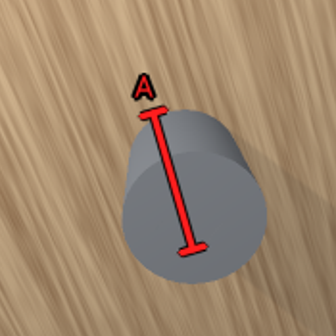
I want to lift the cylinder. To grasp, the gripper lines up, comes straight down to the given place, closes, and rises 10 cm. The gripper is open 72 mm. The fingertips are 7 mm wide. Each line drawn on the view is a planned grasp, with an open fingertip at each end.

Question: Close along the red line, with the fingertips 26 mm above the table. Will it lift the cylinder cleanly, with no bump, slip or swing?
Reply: Yes.
